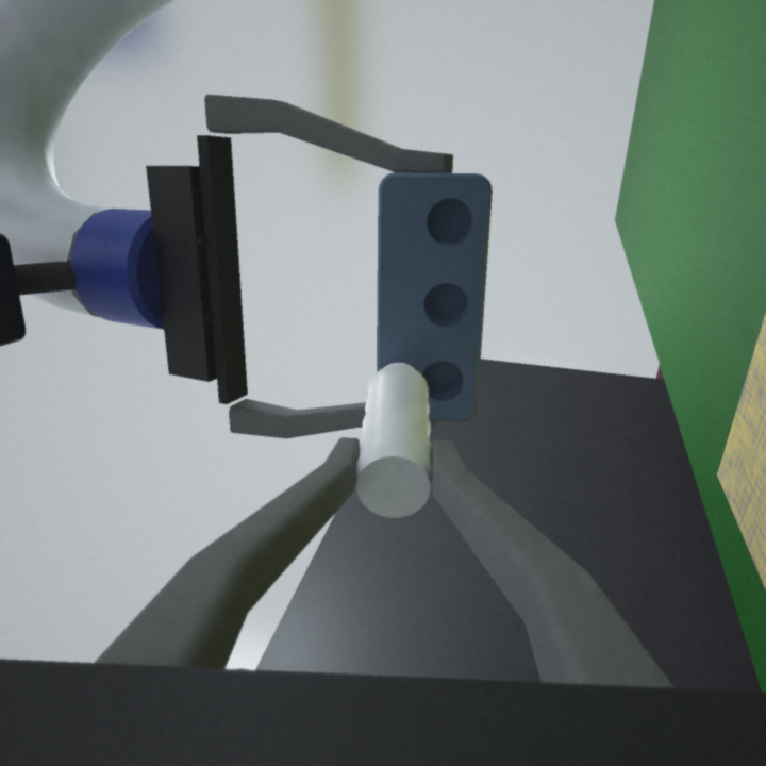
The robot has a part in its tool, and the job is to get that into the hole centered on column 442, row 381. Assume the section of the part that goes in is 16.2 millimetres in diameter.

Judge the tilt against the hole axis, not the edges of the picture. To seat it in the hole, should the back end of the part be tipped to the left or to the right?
left
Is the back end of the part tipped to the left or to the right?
right
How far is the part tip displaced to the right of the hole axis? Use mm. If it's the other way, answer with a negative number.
-17
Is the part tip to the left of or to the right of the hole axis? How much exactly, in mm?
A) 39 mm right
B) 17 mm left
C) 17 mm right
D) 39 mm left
B
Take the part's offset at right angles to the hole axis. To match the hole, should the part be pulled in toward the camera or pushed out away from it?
Pulled in
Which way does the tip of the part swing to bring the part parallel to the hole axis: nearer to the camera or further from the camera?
further
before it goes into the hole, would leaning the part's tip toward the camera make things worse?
yes
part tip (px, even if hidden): (398, 380)
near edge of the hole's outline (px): (443, 360)
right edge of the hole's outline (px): (463, 382)
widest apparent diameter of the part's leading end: 39 px
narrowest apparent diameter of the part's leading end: 35 px
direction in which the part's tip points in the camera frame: [0.05, -0.42, 0.90]
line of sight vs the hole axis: 19 deg
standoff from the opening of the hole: 1 mm
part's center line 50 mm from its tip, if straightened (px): (389, 433)
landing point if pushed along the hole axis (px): (398, 380)
